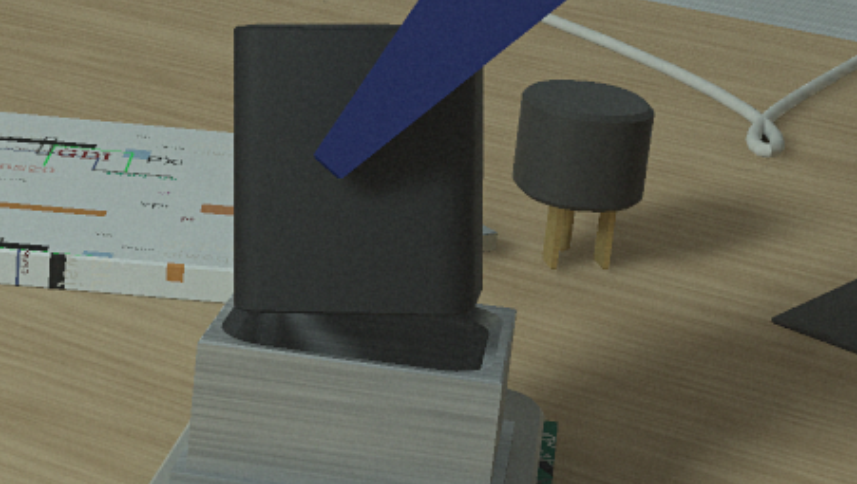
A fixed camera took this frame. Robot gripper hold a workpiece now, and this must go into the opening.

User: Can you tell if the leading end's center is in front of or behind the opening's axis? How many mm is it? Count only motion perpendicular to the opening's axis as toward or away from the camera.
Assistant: 0.2 mm behind

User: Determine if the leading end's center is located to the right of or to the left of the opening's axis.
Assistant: left

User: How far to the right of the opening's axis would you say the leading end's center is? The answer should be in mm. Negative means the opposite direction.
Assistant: -1.1

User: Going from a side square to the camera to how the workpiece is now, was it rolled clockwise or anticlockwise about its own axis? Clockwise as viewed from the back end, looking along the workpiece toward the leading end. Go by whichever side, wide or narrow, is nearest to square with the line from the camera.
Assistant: clockwise

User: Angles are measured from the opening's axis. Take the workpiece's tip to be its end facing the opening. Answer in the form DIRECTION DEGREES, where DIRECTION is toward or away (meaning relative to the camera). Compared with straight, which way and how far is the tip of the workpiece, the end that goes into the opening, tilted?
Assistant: toward 8

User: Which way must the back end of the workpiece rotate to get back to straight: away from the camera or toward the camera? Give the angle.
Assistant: Toward the camera, 8°
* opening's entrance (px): (366, 323)
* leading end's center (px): (361, 299)
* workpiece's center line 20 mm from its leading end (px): (361, 175)
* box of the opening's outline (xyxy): [227, 280, 493, 371]
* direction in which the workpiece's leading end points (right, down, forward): [0.00, 1.00, 0.07]
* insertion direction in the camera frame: [-0.11, 0.97, 0.20]
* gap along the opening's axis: 3.8 mm
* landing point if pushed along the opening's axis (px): (359, 322)
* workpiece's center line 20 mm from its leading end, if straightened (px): (374, 179)
